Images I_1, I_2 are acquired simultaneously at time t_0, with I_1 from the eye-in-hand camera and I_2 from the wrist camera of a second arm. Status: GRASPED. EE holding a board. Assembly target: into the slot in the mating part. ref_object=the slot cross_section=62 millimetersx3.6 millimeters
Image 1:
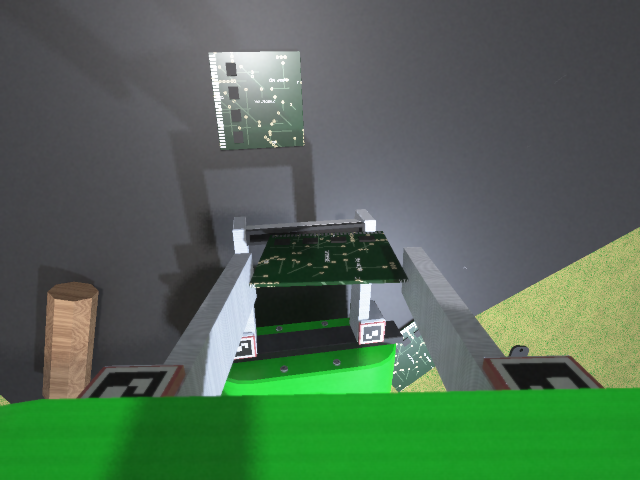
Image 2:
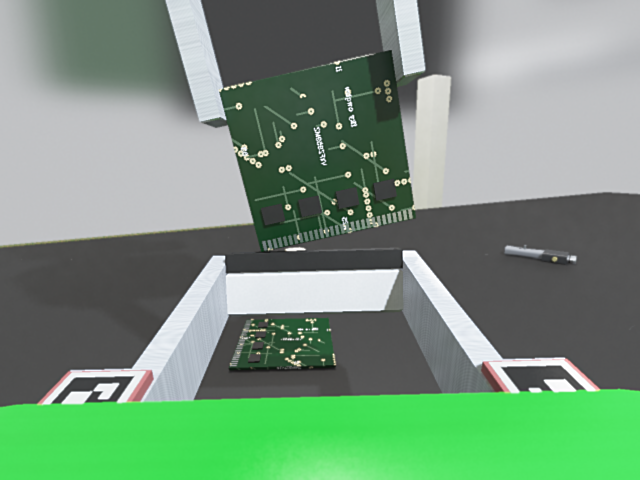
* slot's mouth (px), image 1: (307, 234)
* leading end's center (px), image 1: (326, 234)
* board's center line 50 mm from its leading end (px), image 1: (327, 273)
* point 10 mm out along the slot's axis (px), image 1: (310, 237)
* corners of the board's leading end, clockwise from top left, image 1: (272, 235), (380, 230), (380, 233), (272, 237)
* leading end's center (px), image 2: (338, 235)
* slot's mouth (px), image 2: (313, 250)
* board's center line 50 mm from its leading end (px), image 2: (309, 97)
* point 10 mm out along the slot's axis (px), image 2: (313, 224)
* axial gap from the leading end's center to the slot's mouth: 5.8 mm
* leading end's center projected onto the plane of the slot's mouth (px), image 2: (338, 250)
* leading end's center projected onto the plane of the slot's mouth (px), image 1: (324, 232)

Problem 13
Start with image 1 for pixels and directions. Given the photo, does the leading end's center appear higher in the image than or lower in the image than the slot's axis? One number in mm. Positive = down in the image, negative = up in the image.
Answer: -0.7

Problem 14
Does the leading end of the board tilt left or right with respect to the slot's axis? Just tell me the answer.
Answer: right

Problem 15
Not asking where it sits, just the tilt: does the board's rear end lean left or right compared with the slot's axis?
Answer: left

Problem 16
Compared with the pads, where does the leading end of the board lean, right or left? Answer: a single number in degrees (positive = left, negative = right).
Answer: 0

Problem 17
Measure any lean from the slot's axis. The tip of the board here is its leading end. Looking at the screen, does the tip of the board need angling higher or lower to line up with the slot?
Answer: Lower

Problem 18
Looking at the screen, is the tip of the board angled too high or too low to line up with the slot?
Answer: Too high

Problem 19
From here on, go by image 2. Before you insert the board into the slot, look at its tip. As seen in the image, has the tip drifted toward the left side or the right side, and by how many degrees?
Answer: The right side, 10 degrees

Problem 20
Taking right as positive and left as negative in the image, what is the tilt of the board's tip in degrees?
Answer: 10°
